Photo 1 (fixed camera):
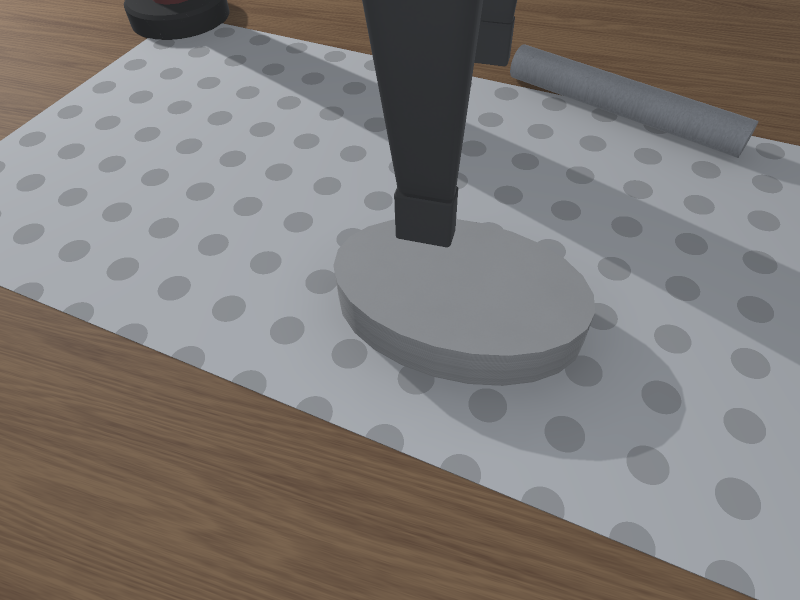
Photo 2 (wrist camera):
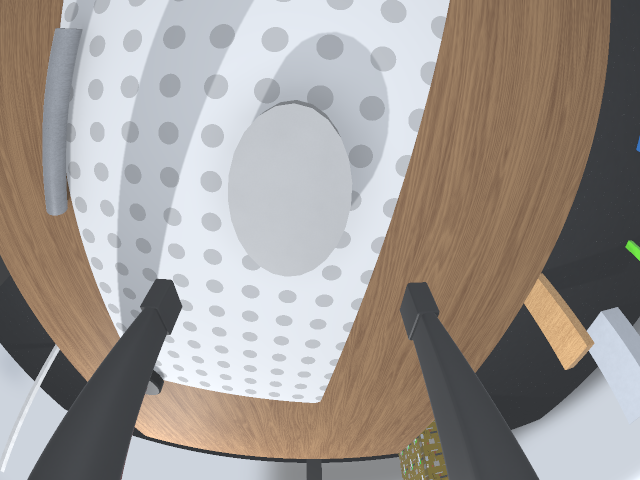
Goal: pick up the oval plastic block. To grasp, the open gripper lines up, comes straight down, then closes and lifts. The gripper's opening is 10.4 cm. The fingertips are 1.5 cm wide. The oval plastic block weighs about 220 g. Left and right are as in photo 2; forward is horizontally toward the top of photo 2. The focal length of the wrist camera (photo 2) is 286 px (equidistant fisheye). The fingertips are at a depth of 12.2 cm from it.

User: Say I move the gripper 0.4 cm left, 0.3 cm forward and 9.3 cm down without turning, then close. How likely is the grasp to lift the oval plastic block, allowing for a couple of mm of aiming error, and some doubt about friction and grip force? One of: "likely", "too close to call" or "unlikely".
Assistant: too close to call

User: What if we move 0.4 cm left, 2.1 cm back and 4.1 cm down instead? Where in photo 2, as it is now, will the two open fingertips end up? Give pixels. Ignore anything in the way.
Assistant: (205, 273) and (374, 275)

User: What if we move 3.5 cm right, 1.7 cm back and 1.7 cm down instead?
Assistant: (259, 296) and (447, 293)
